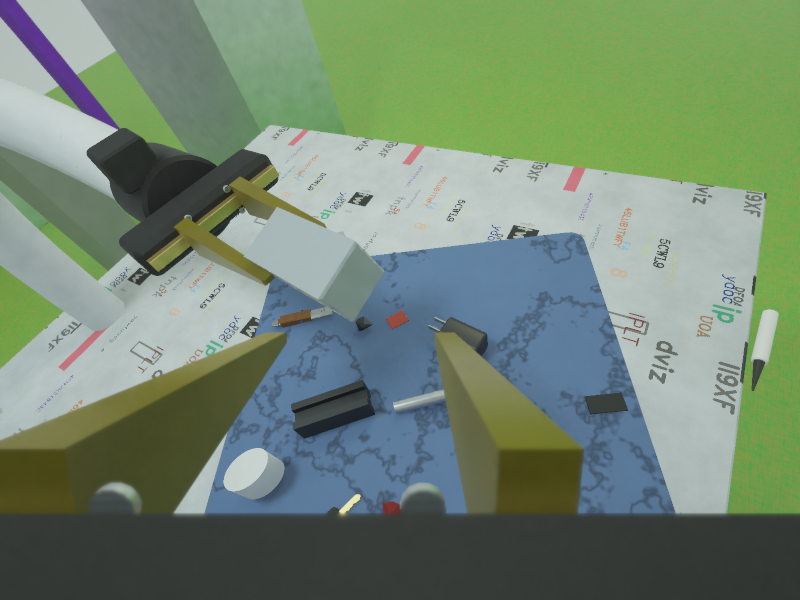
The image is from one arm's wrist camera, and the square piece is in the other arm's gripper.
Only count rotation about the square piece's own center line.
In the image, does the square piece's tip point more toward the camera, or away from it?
Toward
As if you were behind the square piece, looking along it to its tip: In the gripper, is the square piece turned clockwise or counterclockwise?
Clockwise
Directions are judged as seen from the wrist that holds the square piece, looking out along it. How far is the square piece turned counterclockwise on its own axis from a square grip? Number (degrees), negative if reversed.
-17.0
